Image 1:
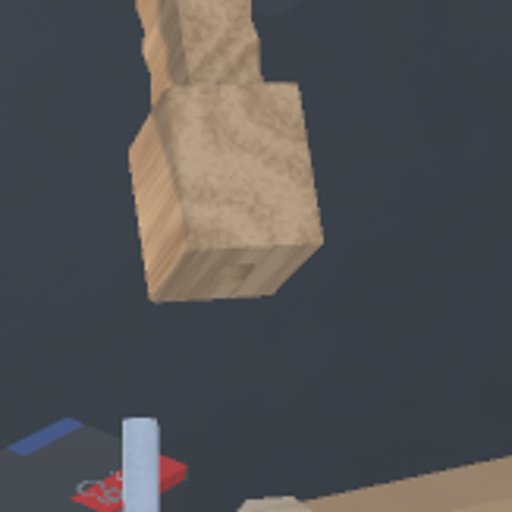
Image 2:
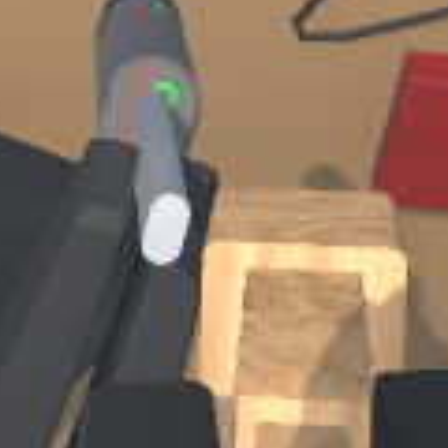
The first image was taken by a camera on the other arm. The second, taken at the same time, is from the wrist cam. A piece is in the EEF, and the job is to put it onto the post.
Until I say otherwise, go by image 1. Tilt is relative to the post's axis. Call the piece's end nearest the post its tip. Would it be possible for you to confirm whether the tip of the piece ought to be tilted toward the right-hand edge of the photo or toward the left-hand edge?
It ought to be tilted toward the left-hand edge.
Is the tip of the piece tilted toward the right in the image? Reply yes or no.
yes
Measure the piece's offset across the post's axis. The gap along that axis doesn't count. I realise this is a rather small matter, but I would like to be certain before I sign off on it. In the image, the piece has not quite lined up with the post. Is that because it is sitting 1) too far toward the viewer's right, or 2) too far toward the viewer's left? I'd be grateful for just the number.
1
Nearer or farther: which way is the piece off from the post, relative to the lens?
Farther
